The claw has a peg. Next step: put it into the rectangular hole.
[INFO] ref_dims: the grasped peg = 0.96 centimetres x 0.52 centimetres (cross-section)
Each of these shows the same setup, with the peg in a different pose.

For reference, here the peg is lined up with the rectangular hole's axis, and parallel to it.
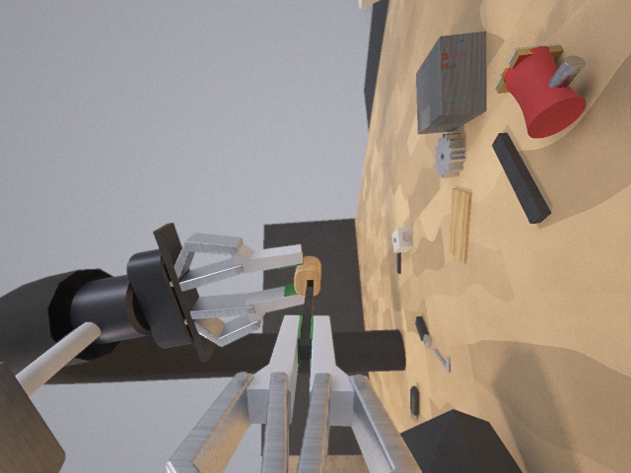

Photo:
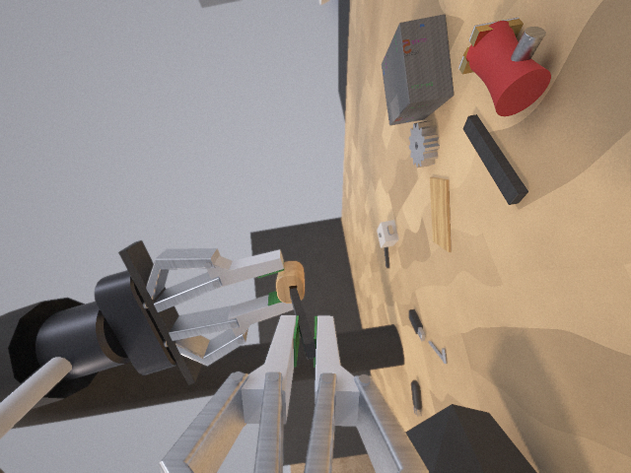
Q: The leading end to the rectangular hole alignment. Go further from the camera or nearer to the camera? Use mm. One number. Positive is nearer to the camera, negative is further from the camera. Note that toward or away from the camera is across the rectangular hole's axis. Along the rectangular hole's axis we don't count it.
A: 1.5
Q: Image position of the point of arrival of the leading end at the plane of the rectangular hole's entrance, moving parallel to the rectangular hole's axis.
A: (293, 293)

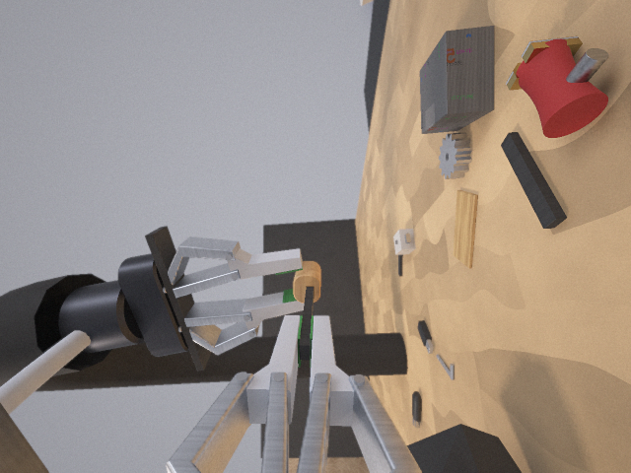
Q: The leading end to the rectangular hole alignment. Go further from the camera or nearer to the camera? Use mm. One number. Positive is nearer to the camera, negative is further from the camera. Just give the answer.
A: -0.1
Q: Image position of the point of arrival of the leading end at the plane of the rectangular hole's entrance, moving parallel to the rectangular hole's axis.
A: (309, 292)

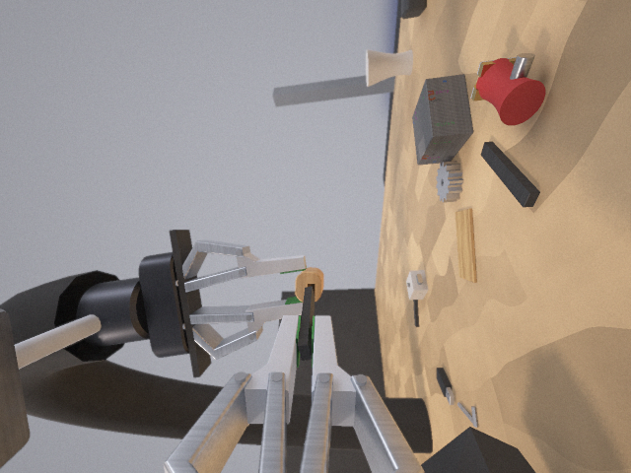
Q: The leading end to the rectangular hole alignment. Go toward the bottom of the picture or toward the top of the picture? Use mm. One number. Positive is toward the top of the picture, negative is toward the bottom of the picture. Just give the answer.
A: 0.0
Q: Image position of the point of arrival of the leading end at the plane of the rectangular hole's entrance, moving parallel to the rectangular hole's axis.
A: (311, 290)

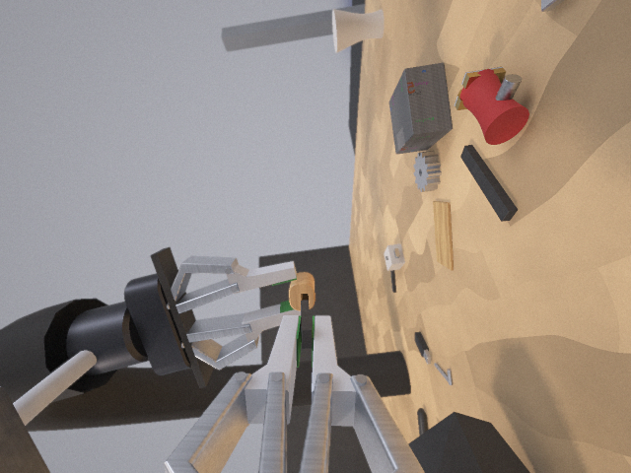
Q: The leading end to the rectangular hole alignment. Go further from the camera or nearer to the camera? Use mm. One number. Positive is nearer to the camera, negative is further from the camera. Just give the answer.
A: 0.0
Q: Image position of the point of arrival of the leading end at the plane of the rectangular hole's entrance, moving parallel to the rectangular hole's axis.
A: (304, 299)

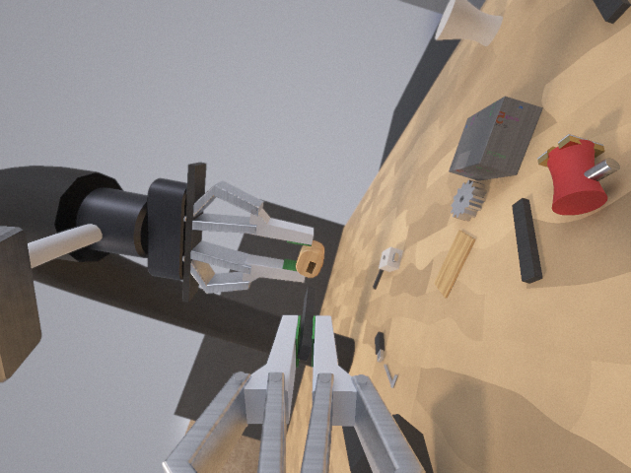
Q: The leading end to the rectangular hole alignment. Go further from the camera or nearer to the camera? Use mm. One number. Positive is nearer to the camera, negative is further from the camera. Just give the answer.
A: 7.7
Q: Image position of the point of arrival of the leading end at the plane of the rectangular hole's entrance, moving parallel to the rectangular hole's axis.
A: (312, 276)

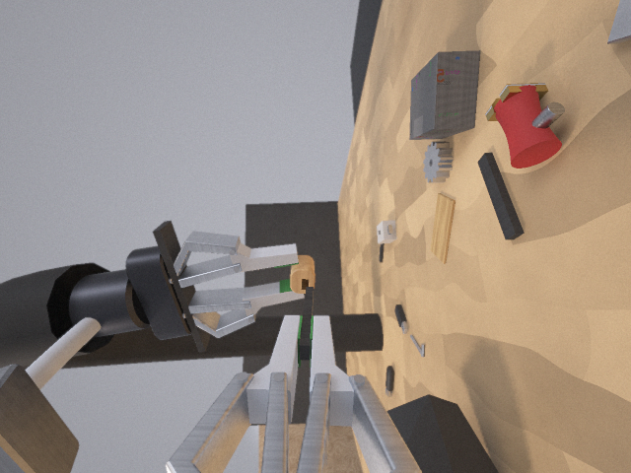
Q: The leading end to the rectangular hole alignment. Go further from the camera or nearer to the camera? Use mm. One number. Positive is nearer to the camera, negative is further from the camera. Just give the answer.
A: -7.5
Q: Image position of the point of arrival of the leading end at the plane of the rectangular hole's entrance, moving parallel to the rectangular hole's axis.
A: (309, 276)
